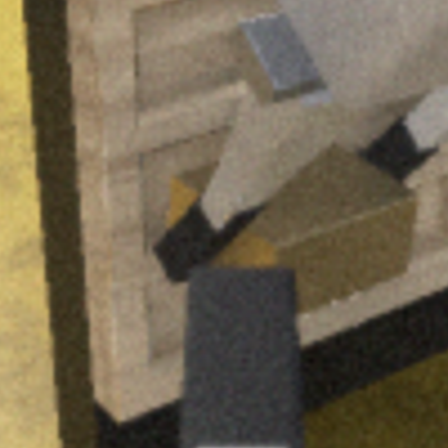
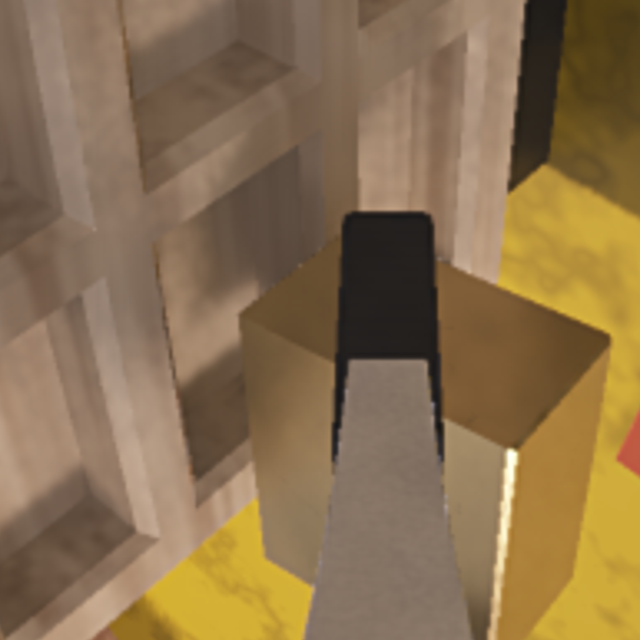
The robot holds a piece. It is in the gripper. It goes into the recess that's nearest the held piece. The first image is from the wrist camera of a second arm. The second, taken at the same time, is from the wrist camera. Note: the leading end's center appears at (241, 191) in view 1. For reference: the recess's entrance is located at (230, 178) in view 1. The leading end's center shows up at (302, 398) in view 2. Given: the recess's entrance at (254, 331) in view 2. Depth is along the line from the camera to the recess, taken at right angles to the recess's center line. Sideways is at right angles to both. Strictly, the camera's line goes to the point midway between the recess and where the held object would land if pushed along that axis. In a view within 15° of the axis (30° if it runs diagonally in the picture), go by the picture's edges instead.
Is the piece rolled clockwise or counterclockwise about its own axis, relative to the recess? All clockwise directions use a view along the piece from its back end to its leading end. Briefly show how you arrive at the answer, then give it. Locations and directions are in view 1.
Across its leading end, its midline runs from (237, 228) to (244, 153)
Matched to the recess, that would run from (239, 227) to (242, 154)
So it's rolled about 4° clockwise
Answer: Clockwise
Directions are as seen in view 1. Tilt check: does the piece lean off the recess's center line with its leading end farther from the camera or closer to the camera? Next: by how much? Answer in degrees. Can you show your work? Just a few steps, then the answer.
If it were straight, the piece would be seen about 44° from end-on
It's seen about 49° from end-on
Its back end leans 49 - 44 = 5° farther from the camera, so its leading end points closer to the camera
Answer: 5° closer
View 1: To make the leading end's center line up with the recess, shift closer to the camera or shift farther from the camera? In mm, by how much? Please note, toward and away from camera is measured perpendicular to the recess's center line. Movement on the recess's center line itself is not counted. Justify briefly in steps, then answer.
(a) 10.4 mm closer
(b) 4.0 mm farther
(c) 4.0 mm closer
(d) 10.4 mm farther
View 1: leading end at (241, 191), recess at (230, 178)
View 2: leading end at (302, 398), recess at (254, 331)
Let g be the gap along the axis, d the offset away from view 1's camera, and s the offset downward in view 1
s ≈ 1.2 mm
In view 1 it looks 3.8 mm out along the axis: 0.69 g + 0.73 d = 3.8
In view 2 it looks 9.5 mm out along the axis: 0.86 g - 0.12 d + 0.5 s = 9.5
Solving: g = 9.8 mm, d = -4.0 mm
Answer: b
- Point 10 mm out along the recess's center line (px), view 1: (255, 194)
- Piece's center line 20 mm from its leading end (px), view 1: (299, 231)
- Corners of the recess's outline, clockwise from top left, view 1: (147, 159), (306, 108), (305, 195), (151, 249)
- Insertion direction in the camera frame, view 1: [-0.58, -0.40, 0.71]
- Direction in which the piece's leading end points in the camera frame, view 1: [-0.63, -0.44, 0.64]
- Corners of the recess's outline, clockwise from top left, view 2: (167, 248), (311, 149), (320, 394), (205, 491)
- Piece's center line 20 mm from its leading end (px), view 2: (439, 470)
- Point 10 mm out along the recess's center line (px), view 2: (313, 370)
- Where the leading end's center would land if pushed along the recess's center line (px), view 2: (245, 360)
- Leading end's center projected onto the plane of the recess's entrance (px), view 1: (216, 175)
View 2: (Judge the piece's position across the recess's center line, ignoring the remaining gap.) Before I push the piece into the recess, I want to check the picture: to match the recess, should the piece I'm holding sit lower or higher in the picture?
higher
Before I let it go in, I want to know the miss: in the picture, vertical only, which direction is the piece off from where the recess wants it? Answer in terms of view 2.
Down
